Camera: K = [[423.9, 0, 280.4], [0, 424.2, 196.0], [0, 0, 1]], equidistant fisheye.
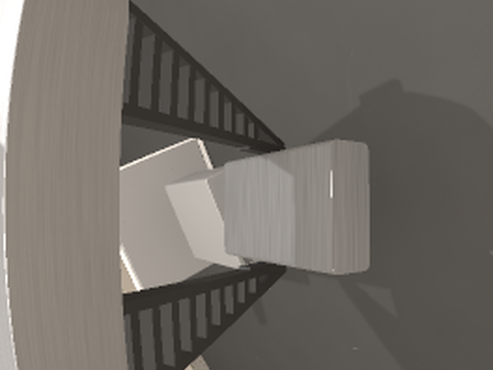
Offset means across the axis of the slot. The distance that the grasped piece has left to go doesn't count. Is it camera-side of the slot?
Yes.
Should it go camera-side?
No.
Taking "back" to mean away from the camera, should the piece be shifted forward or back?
back
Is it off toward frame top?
Yes
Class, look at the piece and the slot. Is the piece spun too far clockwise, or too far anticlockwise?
clockwise
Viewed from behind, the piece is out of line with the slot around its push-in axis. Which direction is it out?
Clockwise
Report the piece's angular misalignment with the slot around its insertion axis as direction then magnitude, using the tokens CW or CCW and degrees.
CW 24
